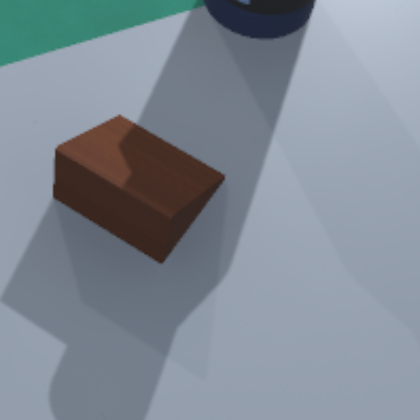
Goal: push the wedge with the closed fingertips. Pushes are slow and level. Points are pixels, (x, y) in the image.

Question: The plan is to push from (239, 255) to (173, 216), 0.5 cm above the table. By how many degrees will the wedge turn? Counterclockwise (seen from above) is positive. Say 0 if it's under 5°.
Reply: 0
